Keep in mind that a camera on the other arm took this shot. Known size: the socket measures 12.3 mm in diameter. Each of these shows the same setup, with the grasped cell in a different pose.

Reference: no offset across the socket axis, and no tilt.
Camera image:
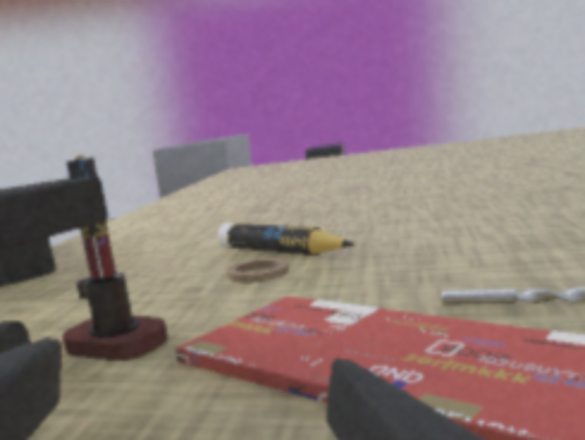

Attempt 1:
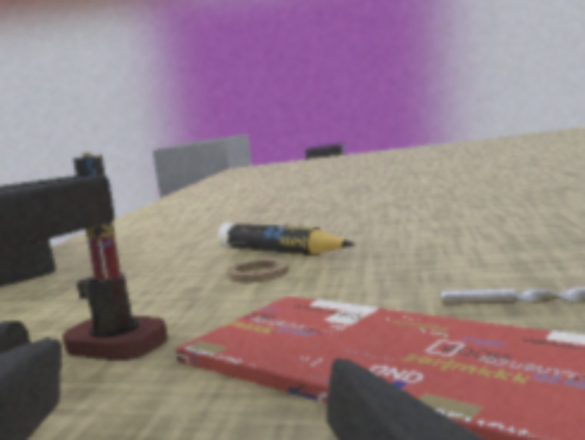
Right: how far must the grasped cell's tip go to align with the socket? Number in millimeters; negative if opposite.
-1
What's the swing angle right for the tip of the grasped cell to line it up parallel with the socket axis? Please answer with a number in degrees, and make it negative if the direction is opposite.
2
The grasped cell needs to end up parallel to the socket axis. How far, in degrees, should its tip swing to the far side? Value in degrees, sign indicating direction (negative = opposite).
-2
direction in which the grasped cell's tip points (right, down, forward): [0.10, 0.93, 0.35]

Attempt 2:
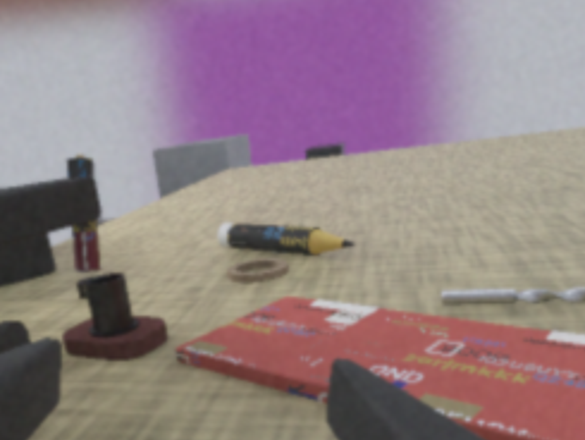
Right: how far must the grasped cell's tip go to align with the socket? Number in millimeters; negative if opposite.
6
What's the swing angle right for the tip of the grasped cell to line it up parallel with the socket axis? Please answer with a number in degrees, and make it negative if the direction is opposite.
8
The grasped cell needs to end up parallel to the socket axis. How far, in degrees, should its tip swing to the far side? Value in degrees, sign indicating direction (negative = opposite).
7
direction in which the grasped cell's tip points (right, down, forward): [0.03, 0.98, 0.20]

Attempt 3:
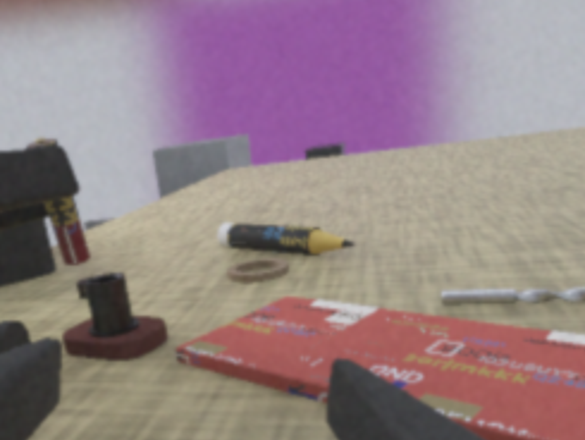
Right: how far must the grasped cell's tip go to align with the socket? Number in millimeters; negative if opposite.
8
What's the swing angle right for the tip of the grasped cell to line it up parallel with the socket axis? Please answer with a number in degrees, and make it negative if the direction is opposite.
-4
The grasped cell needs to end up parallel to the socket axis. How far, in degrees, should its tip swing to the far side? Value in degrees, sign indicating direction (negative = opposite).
-11
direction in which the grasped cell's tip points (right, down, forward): [0.16, 0.84, 0.52]

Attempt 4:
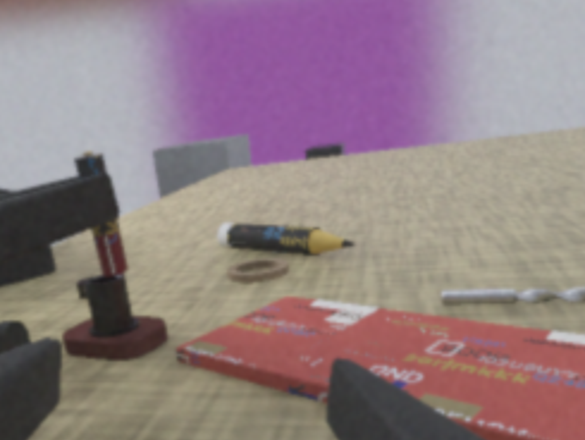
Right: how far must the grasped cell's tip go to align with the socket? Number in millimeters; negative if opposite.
-5
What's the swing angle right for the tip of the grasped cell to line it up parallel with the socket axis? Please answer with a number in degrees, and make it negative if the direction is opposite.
-2
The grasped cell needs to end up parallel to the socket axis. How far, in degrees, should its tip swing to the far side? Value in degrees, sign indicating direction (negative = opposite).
-4
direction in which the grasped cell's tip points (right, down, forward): [0.15, 0.90, 0.41]

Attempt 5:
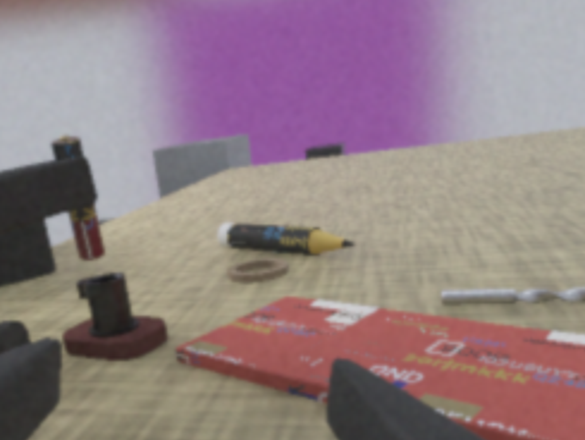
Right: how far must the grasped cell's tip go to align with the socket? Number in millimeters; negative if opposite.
3
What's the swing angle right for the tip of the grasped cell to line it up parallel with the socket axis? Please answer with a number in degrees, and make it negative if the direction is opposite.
-1
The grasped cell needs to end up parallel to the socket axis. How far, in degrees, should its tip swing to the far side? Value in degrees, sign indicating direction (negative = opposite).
-11
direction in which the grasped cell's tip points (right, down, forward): [0.11, 0.86, 0.50]

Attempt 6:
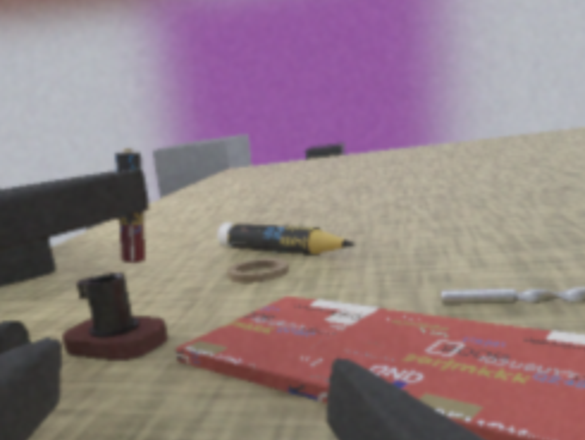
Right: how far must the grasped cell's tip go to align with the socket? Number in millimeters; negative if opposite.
-13
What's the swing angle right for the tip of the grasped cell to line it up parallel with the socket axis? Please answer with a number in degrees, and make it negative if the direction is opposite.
7
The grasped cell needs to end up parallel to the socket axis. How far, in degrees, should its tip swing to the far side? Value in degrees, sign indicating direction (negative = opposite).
-2
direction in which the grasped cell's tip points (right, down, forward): [0.00, 0.94, 0.34]

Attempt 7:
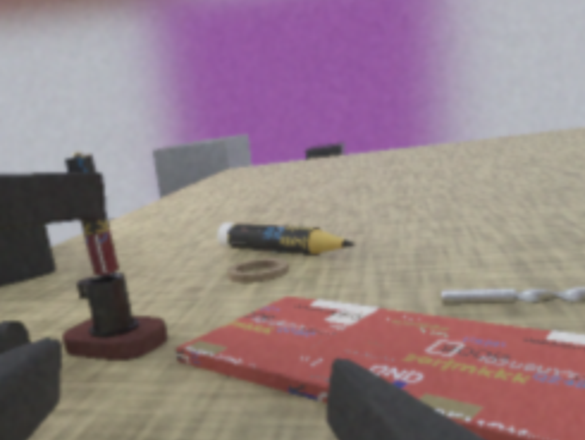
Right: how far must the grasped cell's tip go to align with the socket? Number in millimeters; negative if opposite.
-1
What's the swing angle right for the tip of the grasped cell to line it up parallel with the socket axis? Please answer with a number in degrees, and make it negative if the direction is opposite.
-2
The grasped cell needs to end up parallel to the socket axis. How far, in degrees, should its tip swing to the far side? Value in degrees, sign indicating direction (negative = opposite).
0
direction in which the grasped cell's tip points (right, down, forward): [0.18, 0.92, 0.34]
